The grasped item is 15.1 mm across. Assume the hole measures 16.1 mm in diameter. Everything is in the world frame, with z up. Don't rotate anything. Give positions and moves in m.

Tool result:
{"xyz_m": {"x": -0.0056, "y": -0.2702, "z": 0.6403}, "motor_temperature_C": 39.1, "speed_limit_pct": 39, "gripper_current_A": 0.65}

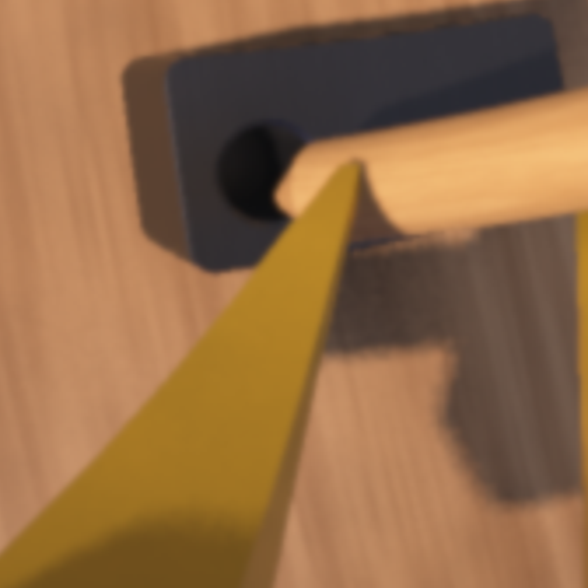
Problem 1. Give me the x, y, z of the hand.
{"x": -0.0056, "y": -0.2702, "z": 0.6403}
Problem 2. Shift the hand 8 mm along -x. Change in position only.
{"x": -0.0080, "y": 0.0000, "z": 0.0000}
